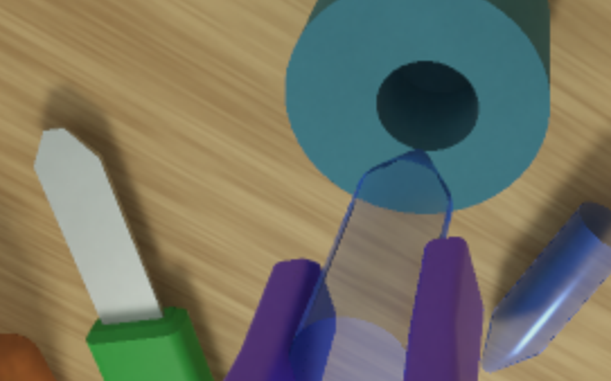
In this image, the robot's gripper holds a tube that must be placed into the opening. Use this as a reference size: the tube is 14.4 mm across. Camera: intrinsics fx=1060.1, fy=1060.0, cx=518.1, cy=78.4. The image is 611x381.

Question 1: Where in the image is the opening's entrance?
[427, 106]

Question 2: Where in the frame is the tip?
[418, 159]

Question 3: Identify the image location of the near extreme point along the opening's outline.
[436, 62]

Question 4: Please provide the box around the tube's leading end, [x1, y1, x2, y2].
[406, 149, 429, 169]

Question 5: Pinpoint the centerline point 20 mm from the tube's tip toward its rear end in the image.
[394, 230]

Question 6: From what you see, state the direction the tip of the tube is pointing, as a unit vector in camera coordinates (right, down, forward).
[0.08, -0.43, 0.90]

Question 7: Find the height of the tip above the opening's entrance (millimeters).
20

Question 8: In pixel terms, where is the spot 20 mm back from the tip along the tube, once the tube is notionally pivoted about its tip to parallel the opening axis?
[402, 235]

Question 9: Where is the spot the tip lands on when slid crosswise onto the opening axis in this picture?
[414, 169]

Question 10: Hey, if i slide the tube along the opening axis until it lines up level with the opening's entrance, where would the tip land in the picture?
[431, 97]

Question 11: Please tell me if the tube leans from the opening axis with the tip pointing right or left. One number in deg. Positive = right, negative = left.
3

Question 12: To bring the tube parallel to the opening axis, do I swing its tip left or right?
left

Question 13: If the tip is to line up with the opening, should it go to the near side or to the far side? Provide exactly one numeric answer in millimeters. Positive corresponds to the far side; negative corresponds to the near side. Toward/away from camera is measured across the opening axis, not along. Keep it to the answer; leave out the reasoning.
2

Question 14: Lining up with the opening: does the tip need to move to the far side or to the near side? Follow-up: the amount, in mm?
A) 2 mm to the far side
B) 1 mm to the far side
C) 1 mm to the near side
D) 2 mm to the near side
A

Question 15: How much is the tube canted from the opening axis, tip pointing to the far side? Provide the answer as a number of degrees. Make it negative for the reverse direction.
1
